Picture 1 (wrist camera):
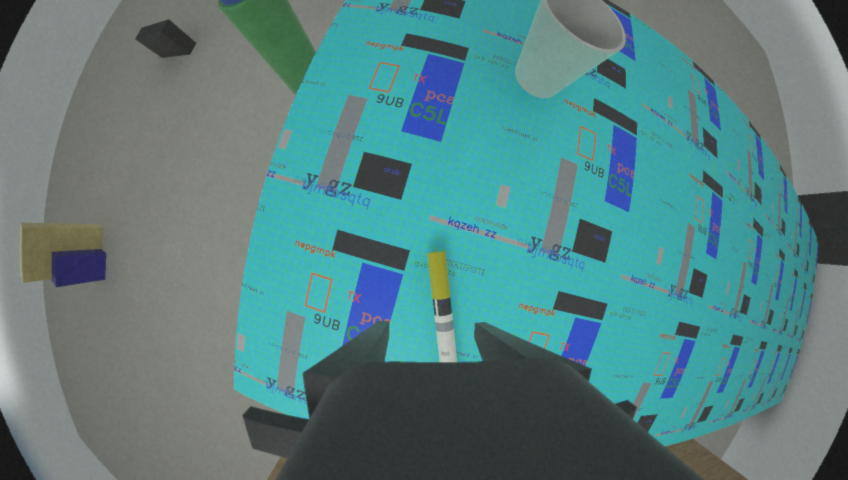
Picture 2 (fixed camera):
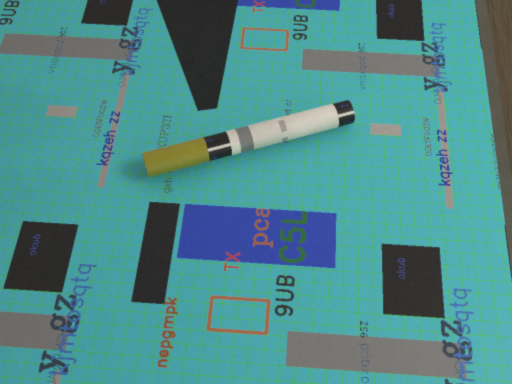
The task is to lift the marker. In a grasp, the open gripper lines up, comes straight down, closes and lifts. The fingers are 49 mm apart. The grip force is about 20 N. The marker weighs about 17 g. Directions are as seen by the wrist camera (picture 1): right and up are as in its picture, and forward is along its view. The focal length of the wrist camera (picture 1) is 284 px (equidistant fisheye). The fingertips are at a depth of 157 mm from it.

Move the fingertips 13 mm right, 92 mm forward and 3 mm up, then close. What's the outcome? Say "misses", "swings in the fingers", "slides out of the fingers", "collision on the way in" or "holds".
holds
